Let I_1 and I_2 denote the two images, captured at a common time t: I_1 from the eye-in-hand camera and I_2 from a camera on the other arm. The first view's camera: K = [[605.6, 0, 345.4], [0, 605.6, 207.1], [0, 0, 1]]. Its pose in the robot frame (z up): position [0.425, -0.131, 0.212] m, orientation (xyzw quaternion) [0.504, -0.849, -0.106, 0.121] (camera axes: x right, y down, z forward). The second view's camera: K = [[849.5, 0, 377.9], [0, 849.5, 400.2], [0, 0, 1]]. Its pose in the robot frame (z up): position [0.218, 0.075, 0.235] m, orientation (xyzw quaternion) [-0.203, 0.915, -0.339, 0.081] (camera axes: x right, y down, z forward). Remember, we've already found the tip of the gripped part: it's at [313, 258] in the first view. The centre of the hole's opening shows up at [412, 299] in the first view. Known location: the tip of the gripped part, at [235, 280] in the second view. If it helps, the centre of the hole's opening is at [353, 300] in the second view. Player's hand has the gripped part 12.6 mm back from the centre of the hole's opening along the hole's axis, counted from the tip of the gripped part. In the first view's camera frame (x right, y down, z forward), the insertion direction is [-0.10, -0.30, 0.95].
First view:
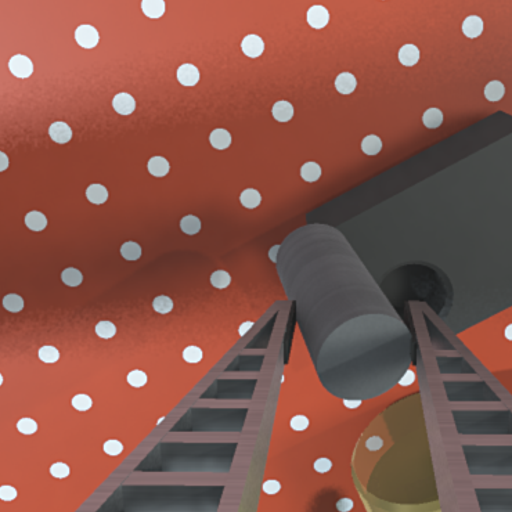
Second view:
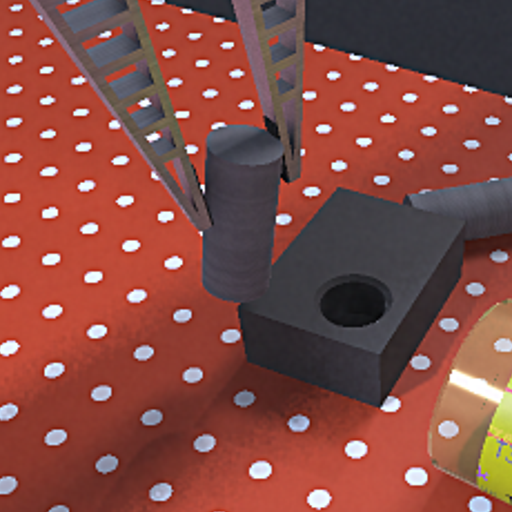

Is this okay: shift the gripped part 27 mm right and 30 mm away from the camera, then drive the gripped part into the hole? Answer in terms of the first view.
No. Swing the gripped part's rear end 9 degrees left and 7 degrees toward the camera, pivoting on its leading end. Then make that move, and slide it straight in.
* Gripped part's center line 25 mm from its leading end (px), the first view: [334, 299]
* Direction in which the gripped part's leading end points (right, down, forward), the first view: [-0.28, -0.36, 0.89]
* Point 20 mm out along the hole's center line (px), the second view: [351, 256]
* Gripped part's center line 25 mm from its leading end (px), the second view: [239, 219]
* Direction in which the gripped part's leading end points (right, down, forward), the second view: [-0.17, 0.68, 0.71]
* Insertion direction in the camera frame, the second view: [0.01, 0.65, 0.76]
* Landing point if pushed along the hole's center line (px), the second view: [240, 307]
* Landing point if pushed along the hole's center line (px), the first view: [311, 244]
